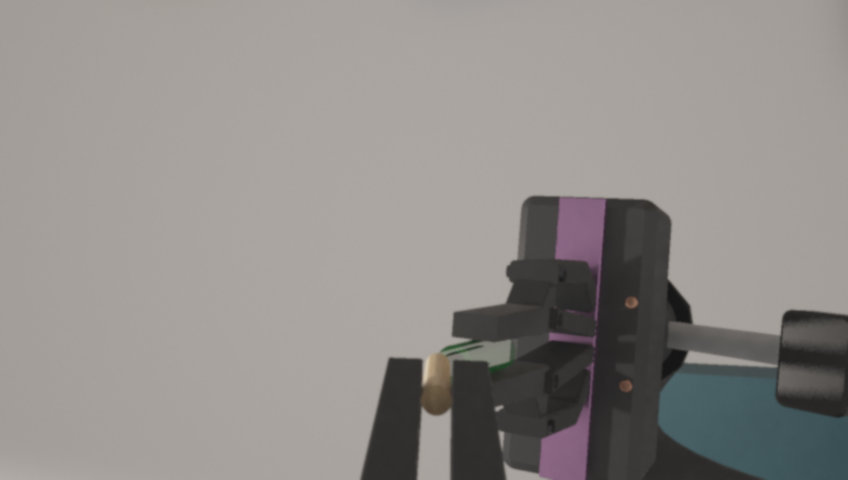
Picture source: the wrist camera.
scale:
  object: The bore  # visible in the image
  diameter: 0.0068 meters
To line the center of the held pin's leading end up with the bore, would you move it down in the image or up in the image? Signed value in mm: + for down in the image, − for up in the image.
1.2
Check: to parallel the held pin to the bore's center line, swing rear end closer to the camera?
no
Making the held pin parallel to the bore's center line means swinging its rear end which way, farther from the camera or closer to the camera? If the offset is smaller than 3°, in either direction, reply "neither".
farther
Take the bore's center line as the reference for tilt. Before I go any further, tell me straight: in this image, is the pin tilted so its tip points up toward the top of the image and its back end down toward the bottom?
Yes
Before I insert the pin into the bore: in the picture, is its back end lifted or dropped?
Dropped
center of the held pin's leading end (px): (437, 364)
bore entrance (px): (454, 364)
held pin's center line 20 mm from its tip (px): (437, 379)
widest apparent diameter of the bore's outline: 26 px
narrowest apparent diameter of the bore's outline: 23 px
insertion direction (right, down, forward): [0.42, 0.03, 0.91]
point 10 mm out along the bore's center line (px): (439, 369)
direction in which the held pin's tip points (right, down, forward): [0.02, 0.01, 1.00]
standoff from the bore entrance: 10.8 mm
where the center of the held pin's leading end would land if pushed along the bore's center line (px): (454, 360)
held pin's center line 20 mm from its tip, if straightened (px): (402, 375)
